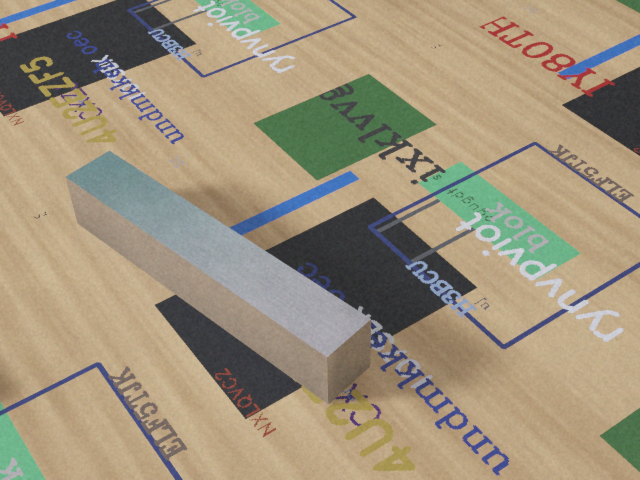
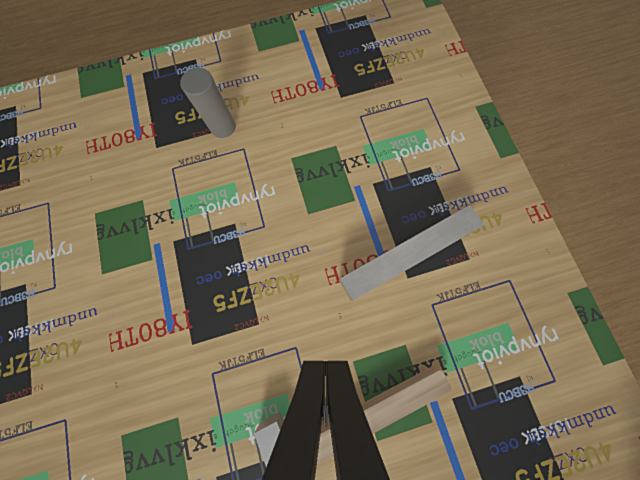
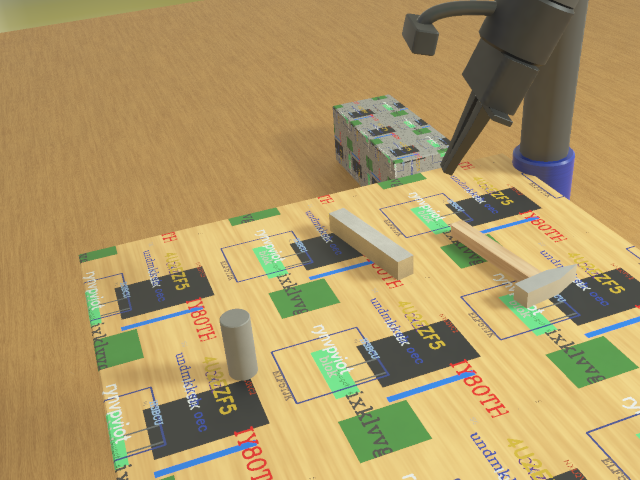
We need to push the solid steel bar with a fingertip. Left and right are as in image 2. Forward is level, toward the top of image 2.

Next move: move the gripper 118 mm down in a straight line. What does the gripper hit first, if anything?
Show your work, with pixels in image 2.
Path of the gripper's tip: [325, 370] to [325, 337]
Height above the table: 150 mm to 32 mm
Nothing is in the way.
Answer: Nothing
